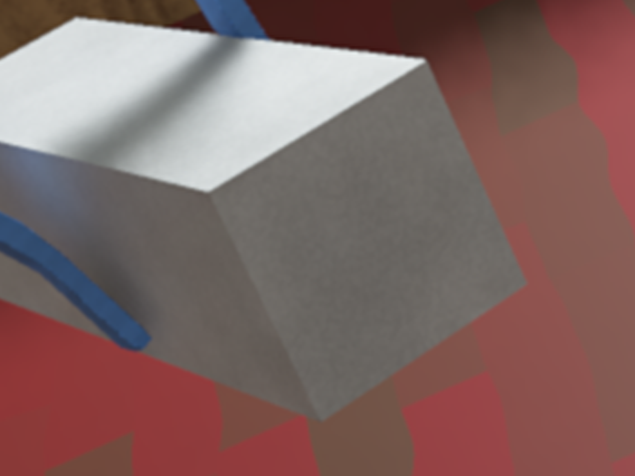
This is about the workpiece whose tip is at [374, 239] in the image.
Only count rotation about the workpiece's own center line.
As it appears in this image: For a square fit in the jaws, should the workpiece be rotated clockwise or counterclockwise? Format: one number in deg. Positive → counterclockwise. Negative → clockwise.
16
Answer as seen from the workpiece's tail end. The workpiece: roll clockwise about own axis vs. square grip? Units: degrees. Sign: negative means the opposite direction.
-16
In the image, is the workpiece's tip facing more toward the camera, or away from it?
Toward
